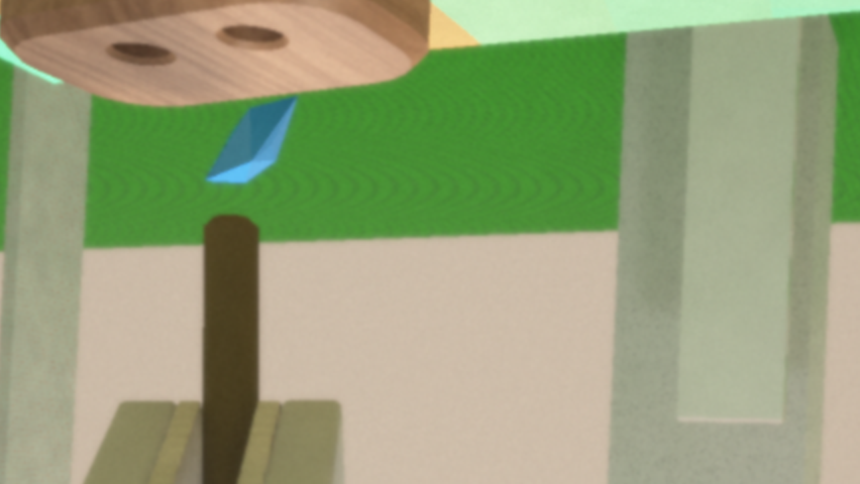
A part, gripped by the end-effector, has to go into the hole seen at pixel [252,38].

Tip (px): (231, 218)
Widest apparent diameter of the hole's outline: 62 px
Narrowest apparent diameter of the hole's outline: 20 px
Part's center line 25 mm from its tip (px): (231, 471)
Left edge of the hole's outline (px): (221, 35)
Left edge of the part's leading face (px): (212, 217)
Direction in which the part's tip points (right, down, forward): [-0.01, -1.00, 0.05]
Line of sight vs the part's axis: 76.5 deg
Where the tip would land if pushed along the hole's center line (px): (239, 52)
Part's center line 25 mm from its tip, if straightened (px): (218, 471)
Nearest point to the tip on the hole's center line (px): (243, 209)
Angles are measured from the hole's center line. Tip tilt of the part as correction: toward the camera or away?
As correction, the tip should be tilted 2.0° toward the camera.
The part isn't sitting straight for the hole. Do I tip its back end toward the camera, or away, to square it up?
Away
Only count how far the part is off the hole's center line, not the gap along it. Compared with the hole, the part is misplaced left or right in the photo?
Left
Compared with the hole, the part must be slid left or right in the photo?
Right
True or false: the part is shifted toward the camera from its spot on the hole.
False
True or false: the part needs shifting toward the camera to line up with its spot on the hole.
True
